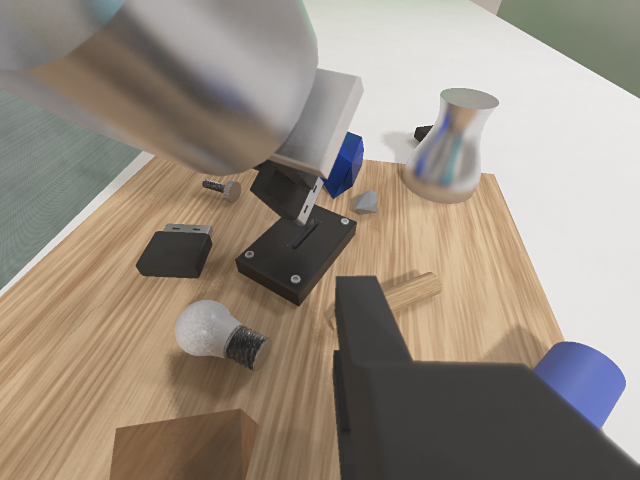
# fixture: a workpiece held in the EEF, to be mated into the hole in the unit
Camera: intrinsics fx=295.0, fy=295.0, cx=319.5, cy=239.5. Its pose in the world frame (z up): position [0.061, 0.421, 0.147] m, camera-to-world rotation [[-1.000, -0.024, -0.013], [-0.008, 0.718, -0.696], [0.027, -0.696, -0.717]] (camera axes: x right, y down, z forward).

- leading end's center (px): [310, 203]
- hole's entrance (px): [305, 232]
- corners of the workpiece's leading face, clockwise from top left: [316, 181], [324, 181], [304, 226], [296, 225]
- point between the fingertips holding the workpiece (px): [285, 169]
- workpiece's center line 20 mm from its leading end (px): [288, 180]
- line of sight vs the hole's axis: 45 degrees
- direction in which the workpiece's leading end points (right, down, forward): [0.49, 0.45, 0.75]
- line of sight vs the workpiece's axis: 48 degrees
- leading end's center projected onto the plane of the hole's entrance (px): [310, 229]

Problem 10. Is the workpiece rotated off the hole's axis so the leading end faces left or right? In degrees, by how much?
31 degrees right

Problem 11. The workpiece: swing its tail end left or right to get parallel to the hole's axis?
right

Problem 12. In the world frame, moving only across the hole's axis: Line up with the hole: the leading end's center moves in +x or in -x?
+x

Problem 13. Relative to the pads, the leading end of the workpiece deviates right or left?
right

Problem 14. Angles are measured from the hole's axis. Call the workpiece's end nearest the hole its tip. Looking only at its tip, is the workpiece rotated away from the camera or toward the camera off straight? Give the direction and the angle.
Away from the camera, 12°

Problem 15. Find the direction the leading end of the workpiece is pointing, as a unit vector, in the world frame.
[-0.51, -0.20, -0.83]

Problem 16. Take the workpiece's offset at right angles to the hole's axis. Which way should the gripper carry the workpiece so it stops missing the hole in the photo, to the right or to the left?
It should carry it to the left.

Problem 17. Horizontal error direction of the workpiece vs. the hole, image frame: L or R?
R

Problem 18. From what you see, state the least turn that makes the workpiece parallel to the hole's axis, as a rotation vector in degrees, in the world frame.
[12, -31, 0]
